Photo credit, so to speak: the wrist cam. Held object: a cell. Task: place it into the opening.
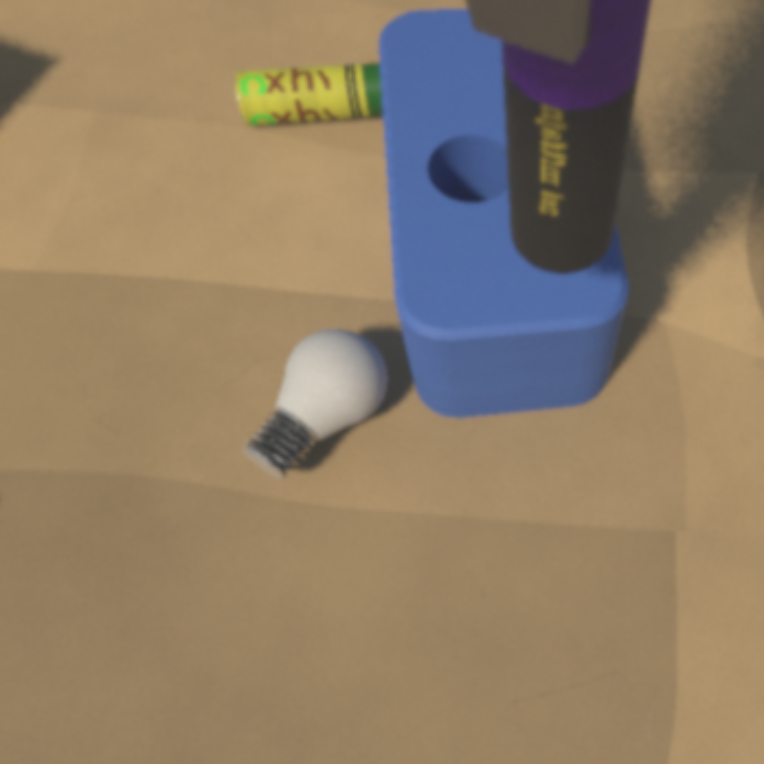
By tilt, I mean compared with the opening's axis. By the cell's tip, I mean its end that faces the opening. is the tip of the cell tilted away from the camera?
yes
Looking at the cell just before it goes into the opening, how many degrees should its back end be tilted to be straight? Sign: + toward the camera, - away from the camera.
-5°
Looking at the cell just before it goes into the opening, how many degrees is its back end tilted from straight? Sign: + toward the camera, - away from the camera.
+5°
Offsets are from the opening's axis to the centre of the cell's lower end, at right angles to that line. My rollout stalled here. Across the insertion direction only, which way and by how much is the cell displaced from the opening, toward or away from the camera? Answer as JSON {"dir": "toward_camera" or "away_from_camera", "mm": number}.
{"dir": "toward_camera", "mm": 37.8}
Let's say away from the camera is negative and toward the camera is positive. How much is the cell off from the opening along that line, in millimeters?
+37.8 mm
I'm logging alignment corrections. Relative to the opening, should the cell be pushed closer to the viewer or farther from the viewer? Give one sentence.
It should be pushed farther from the viewer.
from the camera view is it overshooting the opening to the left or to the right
to the right
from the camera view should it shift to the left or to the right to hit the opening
to the left
